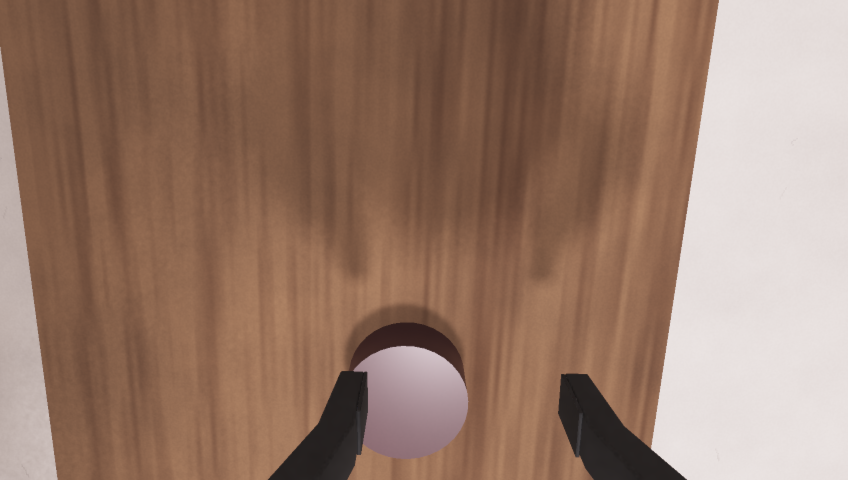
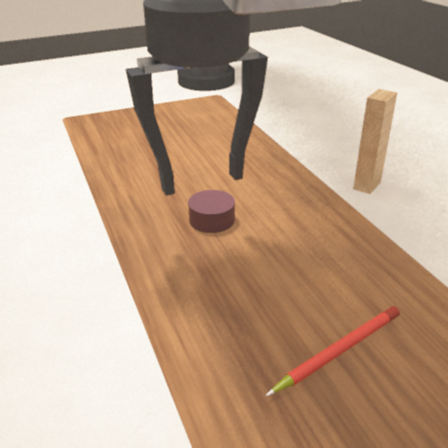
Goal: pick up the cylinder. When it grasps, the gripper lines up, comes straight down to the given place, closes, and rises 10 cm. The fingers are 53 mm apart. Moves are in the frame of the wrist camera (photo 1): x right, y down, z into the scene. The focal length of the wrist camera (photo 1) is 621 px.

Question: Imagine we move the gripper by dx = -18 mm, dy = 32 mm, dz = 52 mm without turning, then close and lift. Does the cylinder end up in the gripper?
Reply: No.

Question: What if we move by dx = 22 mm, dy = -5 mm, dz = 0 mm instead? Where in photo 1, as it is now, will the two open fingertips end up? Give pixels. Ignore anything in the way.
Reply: (447, 372) and (638, 374)

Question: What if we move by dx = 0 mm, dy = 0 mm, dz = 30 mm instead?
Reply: (376, 368) and (539, 370)

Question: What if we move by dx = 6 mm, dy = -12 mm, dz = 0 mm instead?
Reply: (390, 348) and (582, 350)

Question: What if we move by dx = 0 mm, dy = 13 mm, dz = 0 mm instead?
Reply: (367, 440) and (559, 442)

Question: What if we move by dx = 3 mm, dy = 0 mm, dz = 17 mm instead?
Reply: (383, 378) and (558, 380)
